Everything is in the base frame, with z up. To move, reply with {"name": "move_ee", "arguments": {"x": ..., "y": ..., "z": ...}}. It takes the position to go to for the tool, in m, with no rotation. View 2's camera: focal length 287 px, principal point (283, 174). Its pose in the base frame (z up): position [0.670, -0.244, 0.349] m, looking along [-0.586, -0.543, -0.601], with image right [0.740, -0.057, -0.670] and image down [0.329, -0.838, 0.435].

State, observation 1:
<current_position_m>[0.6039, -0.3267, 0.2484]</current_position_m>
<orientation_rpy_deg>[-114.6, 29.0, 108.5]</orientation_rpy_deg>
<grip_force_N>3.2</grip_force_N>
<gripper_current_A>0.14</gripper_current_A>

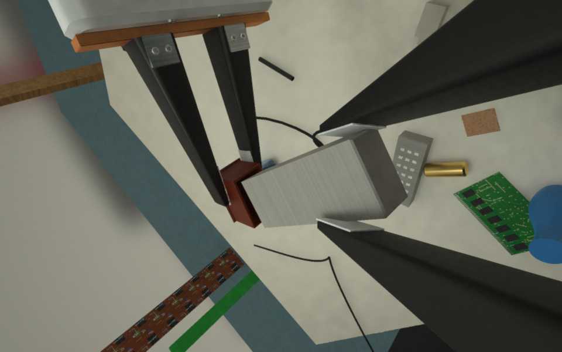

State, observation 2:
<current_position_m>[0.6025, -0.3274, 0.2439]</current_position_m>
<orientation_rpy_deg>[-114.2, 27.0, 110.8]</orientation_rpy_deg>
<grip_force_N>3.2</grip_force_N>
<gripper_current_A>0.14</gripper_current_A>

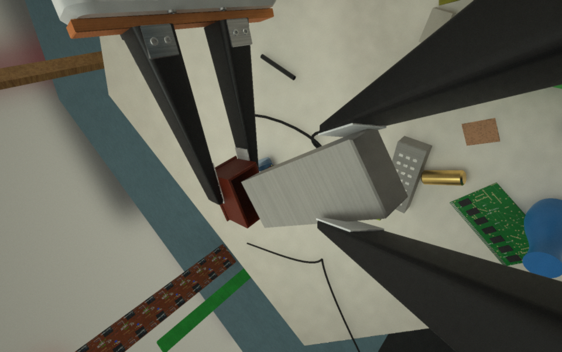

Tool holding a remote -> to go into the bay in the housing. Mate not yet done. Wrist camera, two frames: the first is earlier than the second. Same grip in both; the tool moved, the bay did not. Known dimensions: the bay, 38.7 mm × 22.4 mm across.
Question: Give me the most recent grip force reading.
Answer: 3.2 N
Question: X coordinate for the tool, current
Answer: 0.6025
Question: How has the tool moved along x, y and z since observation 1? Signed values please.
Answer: [-0.0014, -0.0007, -0.0045]
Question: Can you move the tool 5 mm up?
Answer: {"name": "move_ee", "arguments": {"x": 0.6025, "y": -0.3274, "z": 0.2489}}
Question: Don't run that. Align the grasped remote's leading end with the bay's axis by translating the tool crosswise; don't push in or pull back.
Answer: {"name": "move_ee", "arguments": {"x": 0.6025, "y": -0.3274, "z": 0.2445}}
